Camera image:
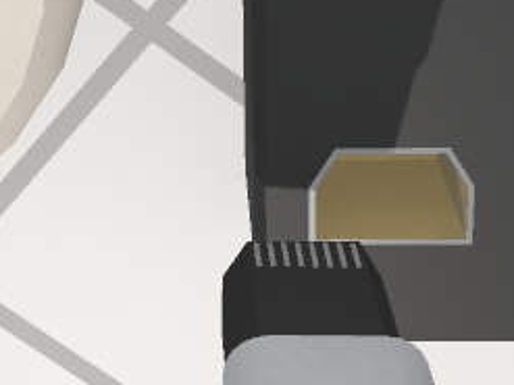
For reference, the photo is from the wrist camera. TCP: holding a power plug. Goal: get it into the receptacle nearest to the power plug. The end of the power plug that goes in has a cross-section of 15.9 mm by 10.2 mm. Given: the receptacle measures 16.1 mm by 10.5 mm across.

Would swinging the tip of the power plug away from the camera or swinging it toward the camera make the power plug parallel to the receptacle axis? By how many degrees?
0 degrees

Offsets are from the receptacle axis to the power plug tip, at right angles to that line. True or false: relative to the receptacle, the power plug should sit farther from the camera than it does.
False

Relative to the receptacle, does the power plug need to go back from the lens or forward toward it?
Forward toward the lens, 1.3 mm.

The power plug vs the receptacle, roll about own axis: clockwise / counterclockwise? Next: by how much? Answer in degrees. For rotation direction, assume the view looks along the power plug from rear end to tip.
clockwise, 2 degrees

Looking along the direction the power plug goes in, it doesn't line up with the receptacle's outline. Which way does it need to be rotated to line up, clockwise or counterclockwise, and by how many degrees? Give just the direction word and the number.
counterclockwise 2

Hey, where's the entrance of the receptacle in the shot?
(391, 196)

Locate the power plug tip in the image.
(301, 284)

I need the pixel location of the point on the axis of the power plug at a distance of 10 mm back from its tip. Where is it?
(316, 358)

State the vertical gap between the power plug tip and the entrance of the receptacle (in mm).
9.3 mm

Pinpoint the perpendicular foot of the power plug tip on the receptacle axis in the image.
(407, 254)

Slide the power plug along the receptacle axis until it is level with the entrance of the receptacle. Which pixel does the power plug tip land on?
(292, 224)

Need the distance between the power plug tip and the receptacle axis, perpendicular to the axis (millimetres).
11.0 mm
